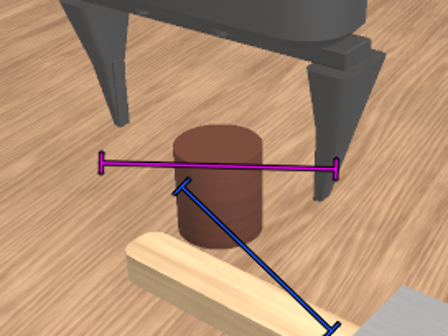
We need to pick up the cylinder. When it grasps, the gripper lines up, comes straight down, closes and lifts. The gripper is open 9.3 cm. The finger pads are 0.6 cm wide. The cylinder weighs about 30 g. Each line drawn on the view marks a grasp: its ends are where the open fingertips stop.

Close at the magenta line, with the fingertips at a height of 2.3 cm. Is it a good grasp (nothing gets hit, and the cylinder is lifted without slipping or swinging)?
Yes.
